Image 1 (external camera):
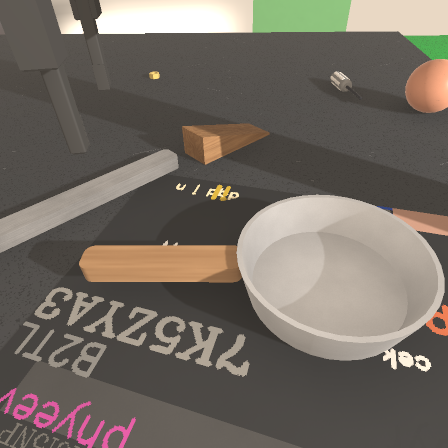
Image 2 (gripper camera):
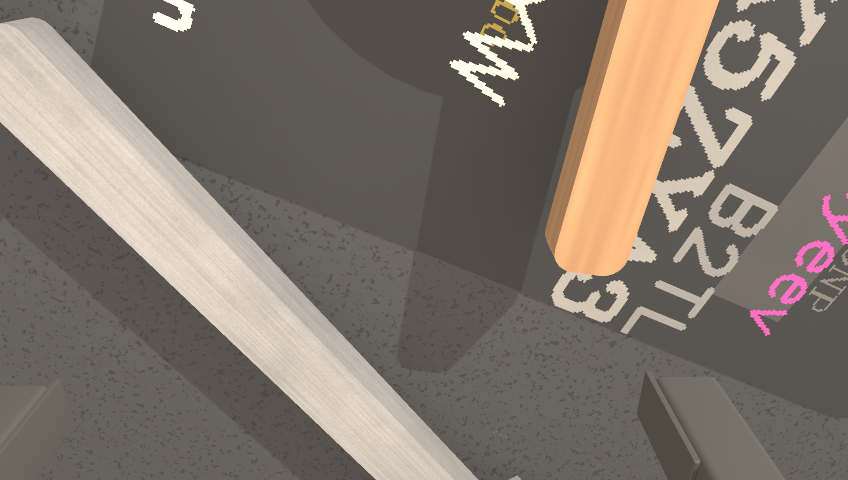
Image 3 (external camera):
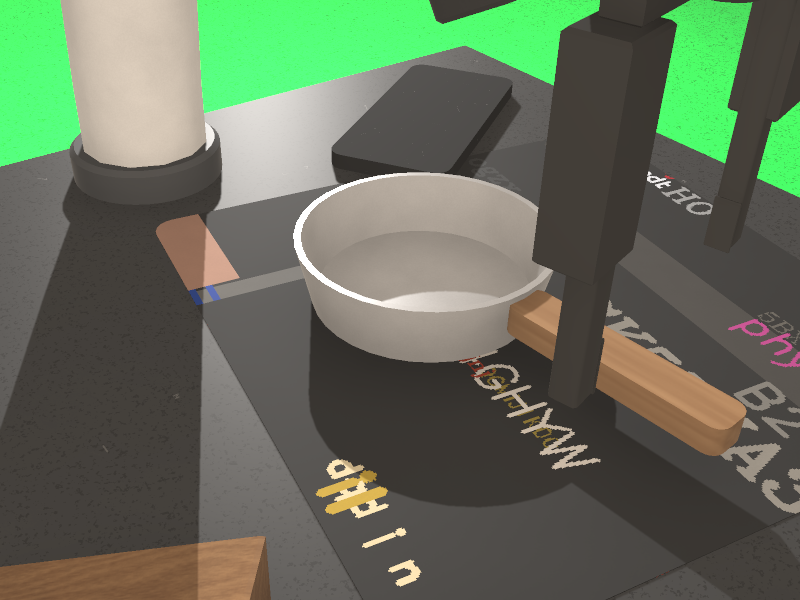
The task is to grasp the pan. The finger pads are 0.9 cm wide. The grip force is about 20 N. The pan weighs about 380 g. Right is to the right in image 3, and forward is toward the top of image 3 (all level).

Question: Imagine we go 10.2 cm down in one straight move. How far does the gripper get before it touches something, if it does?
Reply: About 7.8 cm
